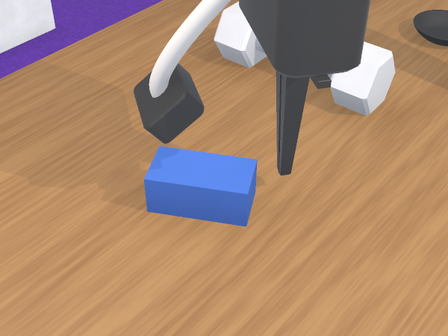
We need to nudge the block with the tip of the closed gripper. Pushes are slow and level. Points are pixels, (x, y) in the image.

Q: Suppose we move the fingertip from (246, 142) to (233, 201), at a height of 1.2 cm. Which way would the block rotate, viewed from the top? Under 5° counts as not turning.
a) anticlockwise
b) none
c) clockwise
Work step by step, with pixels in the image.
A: In the image, it goes mostly down.
The center of mass is at (202, 185). Projected to the push's height, it's at (202, 190).
The push's line passes right of the center of mass.
Pushing down, right of the center of mass, turns it clockwise.
Answer: c
